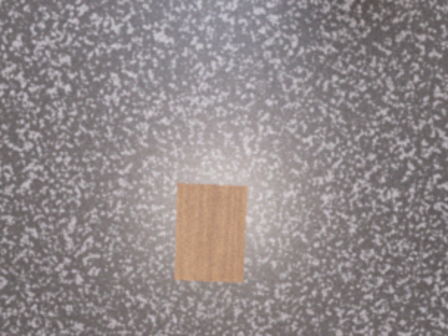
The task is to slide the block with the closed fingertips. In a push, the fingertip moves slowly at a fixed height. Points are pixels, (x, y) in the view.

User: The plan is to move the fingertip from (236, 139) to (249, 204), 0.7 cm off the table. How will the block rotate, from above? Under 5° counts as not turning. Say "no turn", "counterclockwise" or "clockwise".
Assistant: clockwise
